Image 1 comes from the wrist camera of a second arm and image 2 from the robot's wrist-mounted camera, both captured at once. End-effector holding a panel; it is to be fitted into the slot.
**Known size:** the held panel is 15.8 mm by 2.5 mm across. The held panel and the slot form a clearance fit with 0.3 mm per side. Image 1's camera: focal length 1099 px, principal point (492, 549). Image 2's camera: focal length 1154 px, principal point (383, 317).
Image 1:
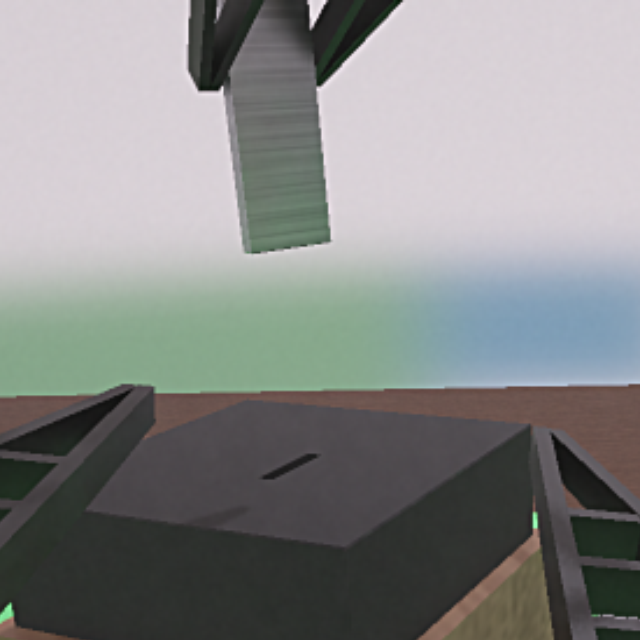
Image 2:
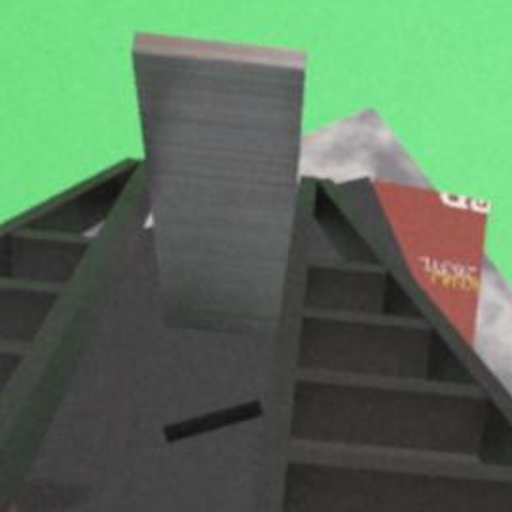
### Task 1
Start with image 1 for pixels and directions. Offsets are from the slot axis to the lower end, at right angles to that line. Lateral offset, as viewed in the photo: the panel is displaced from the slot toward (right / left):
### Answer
Right
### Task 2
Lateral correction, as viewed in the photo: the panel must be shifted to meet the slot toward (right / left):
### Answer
Left
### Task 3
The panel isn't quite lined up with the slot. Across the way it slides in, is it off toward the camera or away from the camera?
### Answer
toward
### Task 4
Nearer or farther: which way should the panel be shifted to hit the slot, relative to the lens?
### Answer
Farther
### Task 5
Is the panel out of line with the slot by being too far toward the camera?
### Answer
Yes
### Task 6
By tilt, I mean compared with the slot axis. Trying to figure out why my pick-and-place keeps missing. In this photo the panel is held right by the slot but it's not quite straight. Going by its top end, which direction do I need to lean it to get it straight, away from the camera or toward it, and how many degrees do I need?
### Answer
Away from the camera, 2°
